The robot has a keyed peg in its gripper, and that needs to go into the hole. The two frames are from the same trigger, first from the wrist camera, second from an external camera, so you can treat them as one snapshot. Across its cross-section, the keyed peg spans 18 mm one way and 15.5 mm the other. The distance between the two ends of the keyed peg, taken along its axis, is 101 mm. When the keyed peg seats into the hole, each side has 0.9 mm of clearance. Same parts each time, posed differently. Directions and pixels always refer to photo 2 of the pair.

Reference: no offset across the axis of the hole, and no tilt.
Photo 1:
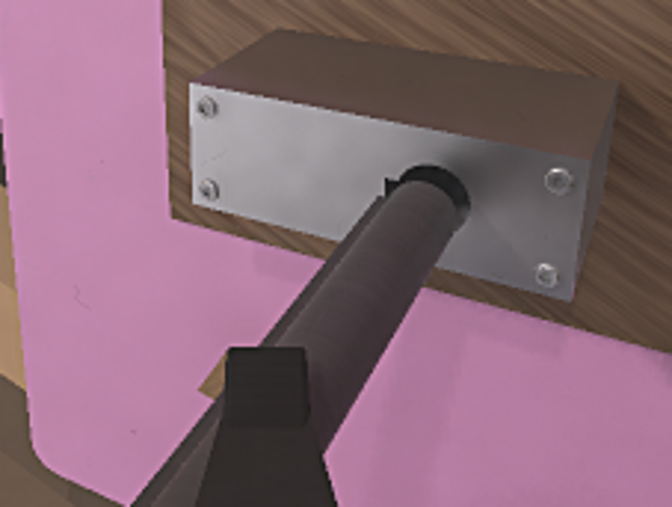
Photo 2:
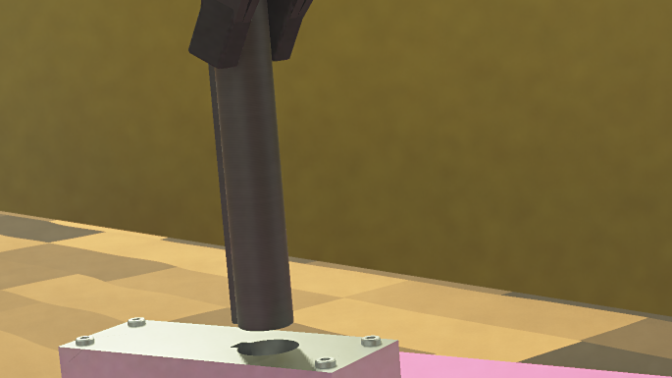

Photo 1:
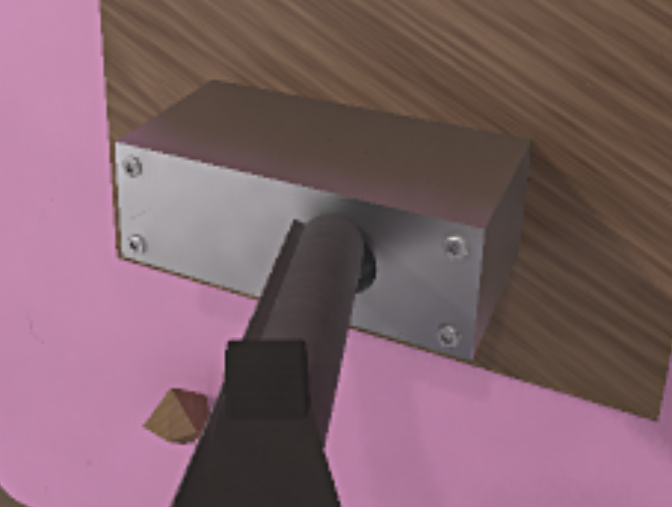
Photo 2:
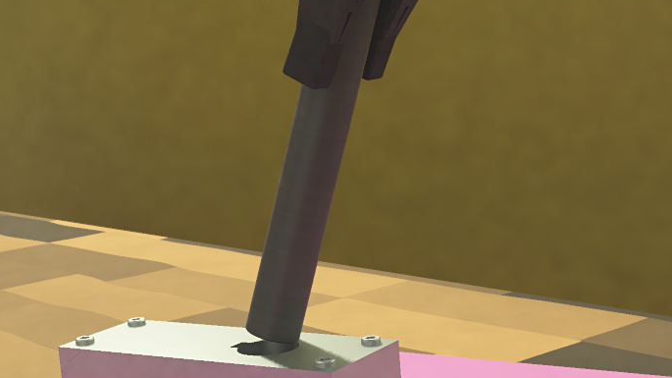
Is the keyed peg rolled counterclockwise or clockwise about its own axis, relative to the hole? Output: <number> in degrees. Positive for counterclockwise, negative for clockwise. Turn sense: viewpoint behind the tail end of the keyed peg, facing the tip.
-23
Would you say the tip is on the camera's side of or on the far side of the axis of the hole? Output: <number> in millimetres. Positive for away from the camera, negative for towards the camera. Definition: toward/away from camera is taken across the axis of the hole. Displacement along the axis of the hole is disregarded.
+5.0
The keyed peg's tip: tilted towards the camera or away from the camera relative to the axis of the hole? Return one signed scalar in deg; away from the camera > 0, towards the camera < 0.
+3
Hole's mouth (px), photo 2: x=268, y=347
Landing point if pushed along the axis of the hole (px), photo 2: x=272, y=342
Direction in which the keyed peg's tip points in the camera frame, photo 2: [-0.23, 0.96, 0.18]

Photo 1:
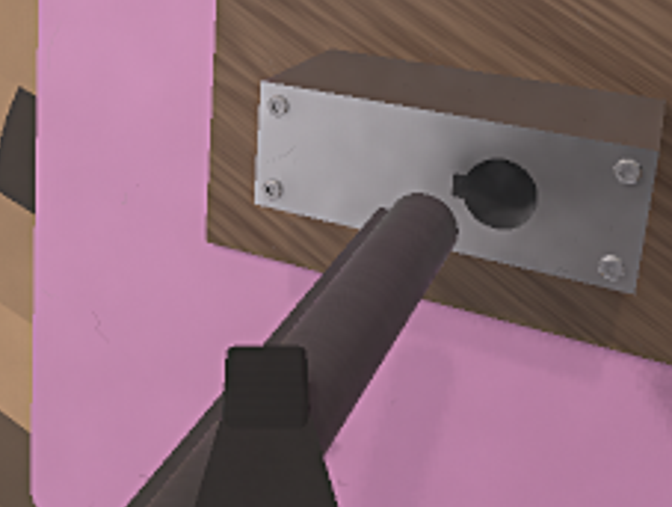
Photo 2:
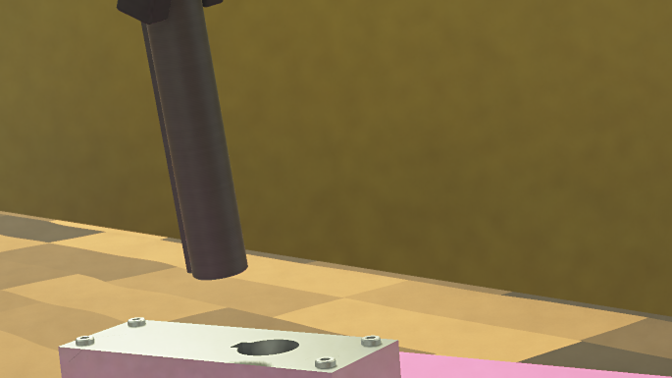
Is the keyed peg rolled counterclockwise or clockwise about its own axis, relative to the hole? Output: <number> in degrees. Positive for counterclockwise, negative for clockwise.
0
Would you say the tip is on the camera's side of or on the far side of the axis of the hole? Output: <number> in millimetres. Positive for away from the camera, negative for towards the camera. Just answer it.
+5.2
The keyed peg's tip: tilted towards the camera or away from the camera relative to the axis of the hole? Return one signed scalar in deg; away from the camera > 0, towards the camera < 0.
+3
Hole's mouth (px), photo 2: x=268, y=347
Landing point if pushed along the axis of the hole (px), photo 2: x=227, y=346
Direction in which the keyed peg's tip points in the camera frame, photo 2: [0.15, 0.96, 0.23]

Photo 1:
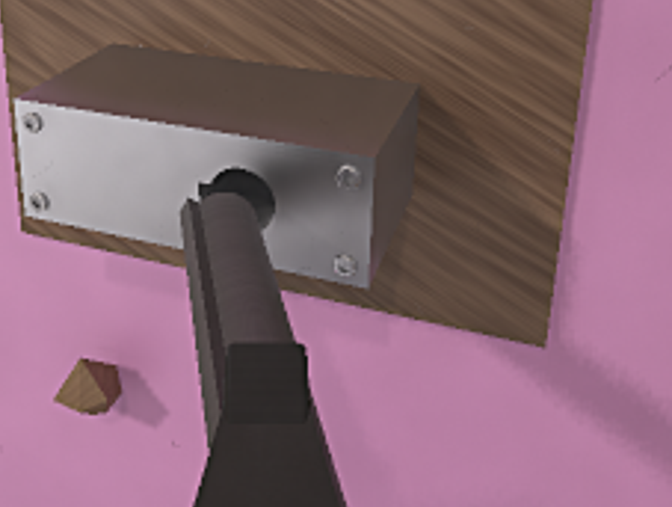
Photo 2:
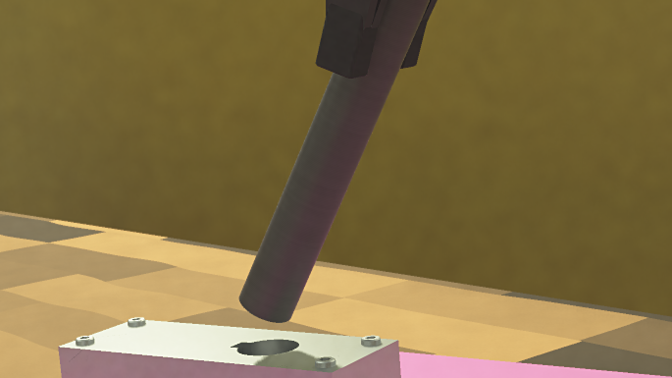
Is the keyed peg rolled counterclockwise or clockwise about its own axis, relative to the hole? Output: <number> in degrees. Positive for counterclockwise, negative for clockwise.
-30
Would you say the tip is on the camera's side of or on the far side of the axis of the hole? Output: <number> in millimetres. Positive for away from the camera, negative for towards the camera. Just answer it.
0.0
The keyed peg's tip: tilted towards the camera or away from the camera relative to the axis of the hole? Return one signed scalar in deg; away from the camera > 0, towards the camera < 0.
+15
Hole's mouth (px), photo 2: x=268, y=347
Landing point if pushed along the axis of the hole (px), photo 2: x=268, y=347
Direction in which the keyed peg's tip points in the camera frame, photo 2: [-0.38, 0.86, 0.34]

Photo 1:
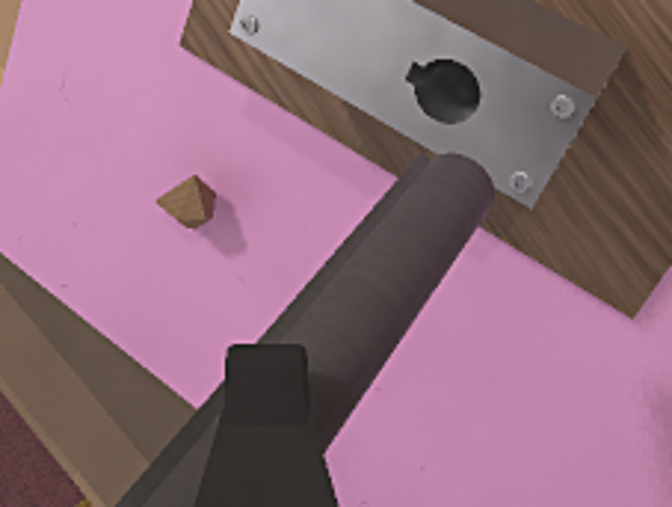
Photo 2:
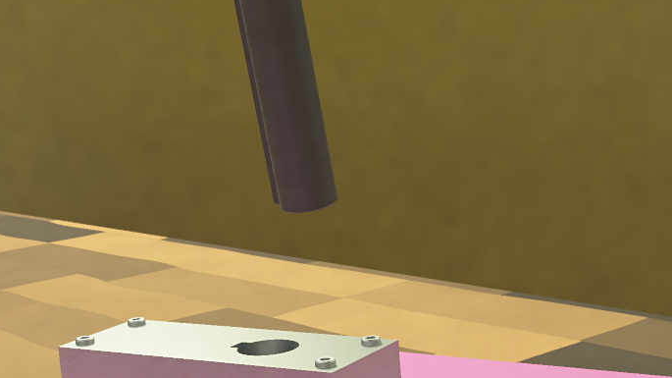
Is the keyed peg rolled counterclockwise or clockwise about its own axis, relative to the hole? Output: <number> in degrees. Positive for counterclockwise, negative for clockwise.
-3
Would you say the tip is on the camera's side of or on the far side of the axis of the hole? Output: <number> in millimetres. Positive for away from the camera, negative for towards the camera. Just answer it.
-9.8
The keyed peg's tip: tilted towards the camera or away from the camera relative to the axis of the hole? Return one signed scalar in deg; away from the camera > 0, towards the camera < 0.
+8
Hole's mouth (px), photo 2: x=268, y=347
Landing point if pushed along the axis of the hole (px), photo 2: x=321, y=351
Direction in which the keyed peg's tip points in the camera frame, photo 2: [0.17, 0.94, 0.31]
